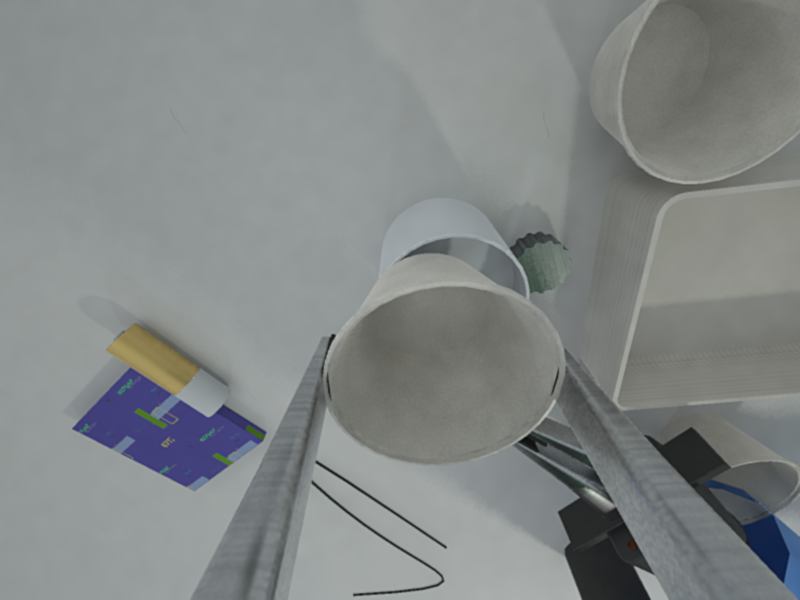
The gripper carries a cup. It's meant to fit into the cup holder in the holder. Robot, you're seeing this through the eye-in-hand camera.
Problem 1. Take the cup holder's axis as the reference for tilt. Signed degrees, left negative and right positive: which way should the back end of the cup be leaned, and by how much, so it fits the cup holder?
-2°
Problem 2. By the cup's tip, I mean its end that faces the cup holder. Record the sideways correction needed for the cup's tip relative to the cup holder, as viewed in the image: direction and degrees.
Right, 2°
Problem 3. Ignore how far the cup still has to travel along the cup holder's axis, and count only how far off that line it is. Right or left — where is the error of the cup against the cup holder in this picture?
Left
